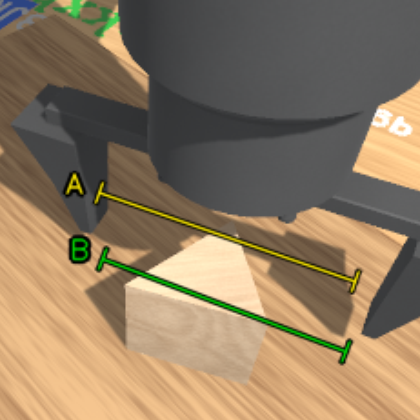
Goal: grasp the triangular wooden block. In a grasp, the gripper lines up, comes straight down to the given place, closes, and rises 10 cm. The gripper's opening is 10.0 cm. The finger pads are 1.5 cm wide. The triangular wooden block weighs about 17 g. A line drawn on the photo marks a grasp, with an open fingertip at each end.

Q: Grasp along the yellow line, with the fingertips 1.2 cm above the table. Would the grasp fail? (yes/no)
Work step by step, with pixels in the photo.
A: Open fingertips: (99, 192) and (355, 281)
Way in: clear.
Between the pads: nothing. They close 0.7 cm to the side of it.
Answer: yes
